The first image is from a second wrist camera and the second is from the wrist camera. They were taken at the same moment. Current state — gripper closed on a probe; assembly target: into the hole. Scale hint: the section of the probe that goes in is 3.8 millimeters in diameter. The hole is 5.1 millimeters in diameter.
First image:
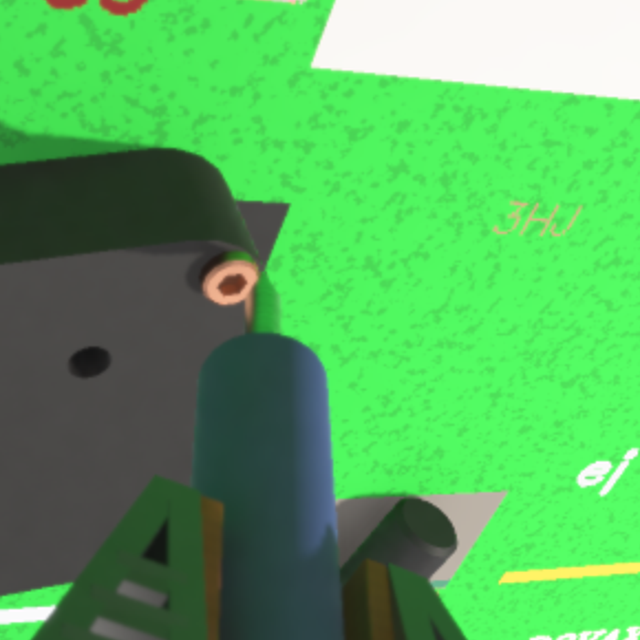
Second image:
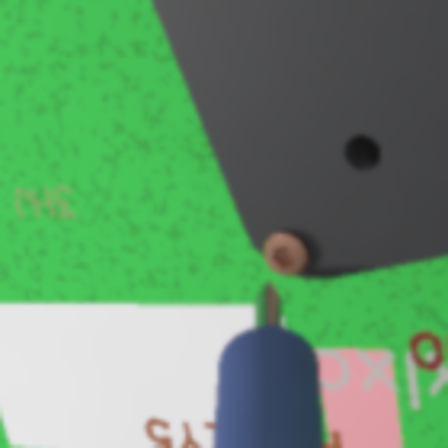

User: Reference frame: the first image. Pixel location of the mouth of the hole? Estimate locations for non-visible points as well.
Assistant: (89, 362)

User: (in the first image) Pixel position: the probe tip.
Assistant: (263, 273)

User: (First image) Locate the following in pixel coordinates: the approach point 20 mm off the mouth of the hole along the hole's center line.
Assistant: (130, 497)

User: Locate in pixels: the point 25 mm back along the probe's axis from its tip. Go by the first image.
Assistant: (262, 411)

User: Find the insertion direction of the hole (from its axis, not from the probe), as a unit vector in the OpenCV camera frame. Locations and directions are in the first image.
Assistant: [-0.29, -0.75, 0.60]

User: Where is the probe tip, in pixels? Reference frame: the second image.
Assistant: (268, 281)

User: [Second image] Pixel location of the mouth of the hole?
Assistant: (362, 153)

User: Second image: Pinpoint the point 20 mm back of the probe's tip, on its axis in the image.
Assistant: (268, 363)

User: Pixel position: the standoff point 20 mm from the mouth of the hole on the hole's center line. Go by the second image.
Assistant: (312, 207)

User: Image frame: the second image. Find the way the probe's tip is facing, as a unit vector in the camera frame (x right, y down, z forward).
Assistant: [0.00, -0.62, 0.79]

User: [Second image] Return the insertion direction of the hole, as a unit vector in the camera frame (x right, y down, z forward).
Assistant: [0.36, -0.52, 0.77]

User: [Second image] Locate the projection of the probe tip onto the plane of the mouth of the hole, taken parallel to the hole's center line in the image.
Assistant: (277, 270)

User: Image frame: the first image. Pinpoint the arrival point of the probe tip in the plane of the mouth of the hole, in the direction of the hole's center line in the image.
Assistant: (253, 252)

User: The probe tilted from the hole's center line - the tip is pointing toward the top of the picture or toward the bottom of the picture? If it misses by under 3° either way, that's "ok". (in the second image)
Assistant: up

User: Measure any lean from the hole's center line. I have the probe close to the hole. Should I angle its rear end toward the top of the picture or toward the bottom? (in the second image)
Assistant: Top

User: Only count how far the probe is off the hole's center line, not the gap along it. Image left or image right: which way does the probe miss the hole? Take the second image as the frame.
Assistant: Image left

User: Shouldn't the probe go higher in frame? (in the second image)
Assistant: Yes

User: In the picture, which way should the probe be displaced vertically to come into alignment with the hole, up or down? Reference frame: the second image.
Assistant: Up

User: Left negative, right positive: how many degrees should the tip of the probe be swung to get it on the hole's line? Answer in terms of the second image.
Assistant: 21.1°
